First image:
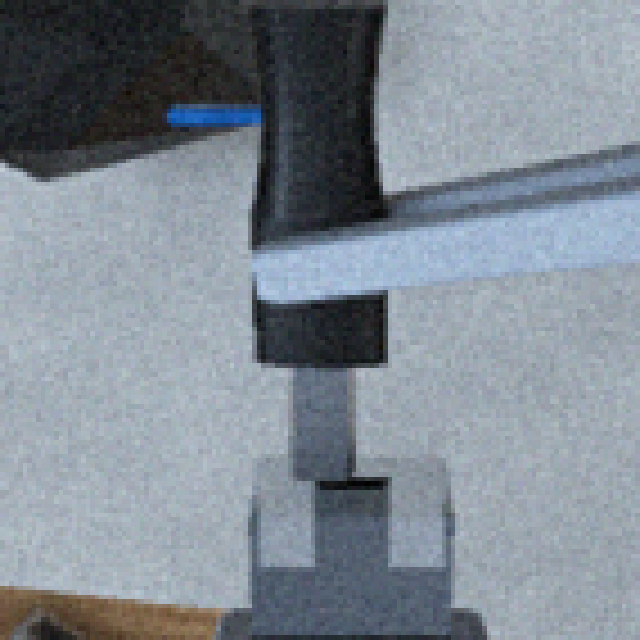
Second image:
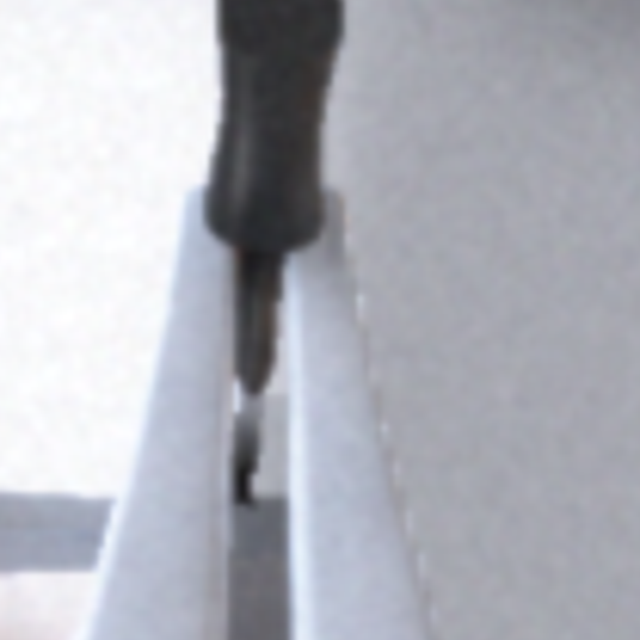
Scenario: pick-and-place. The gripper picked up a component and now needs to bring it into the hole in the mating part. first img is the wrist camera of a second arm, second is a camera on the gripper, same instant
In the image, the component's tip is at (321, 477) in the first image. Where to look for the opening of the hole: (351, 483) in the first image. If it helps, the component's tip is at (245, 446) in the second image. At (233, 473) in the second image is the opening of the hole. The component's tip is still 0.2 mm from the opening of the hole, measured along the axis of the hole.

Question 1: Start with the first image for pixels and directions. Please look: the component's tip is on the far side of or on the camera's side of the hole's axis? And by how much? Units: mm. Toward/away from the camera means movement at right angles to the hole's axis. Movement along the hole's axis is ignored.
1 mm to the far side
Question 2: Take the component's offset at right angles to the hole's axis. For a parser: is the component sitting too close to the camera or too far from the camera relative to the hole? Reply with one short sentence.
It is too far from the camera.
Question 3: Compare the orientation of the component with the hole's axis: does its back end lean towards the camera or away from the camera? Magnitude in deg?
1 degree away
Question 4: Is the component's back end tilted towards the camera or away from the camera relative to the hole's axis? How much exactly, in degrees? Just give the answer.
1 degree away
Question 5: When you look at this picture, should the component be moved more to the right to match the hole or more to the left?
right
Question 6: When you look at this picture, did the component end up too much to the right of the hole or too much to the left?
left
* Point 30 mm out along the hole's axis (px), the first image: (351, 140)
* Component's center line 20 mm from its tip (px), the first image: (319, 256)
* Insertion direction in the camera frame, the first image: [0.00, 0.88, 0.47]
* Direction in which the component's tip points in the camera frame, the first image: [0.00, 0.89, 0.45]
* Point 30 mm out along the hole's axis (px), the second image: (247, 158)
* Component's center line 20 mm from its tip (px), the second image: (261, 244)
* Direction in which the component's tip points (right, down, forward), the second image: [-0.07, 0.80, 0.60]
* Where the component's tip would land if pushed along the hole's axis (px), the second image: (245, 447)
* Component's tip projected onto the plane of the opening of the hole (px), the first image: (321, 479)
